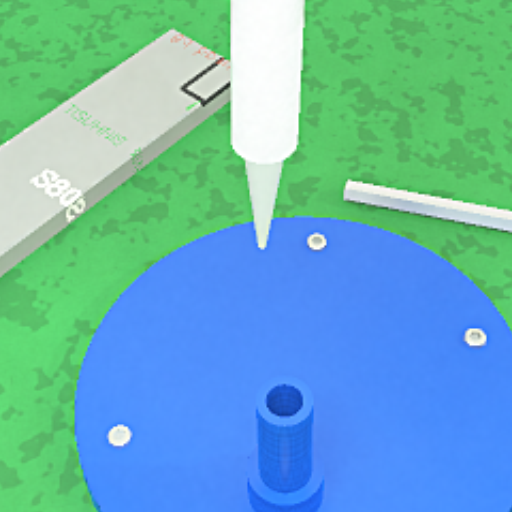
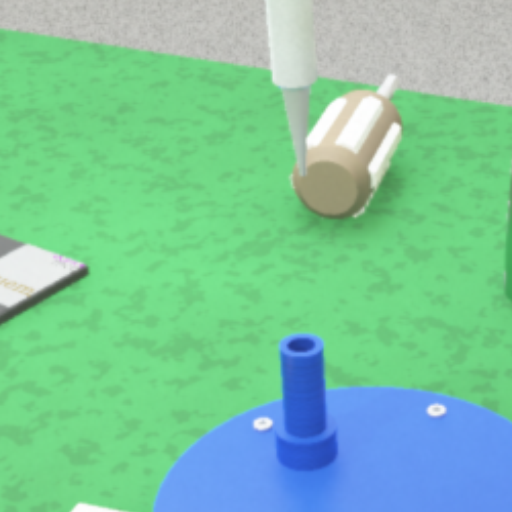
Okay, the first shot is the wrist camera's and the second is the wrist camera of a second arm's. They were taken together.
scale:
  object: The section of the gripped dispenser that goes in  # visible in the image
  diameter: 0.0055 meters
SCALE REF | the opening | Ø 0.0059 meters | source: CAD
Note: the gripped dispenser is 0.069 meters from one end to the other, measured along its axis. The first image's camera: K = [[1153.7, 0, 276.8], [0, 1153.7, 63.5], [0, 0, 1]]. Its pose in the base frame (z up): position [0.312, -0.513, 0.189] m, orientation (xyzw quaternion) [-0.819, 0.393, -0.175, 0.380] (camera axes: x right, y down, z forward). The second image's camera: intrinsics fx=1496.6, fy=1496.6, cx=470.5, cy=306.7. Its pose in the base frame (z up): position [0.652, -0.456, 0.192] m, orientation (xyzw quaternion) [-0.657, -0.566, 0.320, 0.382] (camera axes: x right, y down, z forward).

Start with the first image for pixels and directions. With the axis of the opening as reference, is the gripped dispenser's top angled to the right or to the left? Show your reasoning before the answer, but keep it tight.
Tip at (262, 245)
30 mm back along its center line: (265, 78)
If it were straight, that would be at (256, 78)
The difference has a component of 9.1 px to the right
At about 8.48 px/mm, that's 9.1 / 8.48 = 1.1 mm
Its top leans asin(1.1 / 30) = 2° that way, so its tip points to the left
Answer: right
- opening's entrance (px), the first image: (284, 400)
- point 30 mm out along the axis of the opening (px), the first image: (283, 277)
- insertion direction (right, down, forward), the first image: [0.01, 0.76, 0.65]
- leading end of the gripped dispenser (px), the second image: (302, 175)
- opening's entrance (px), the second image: (301, 345)
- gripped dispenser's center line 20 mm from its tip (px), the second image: (295, 78)
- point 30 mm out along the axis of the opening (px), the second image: (294, 212)
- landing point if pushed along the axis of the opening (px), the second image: (311, 339)
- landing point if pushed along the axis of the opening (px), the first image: (266, 401)
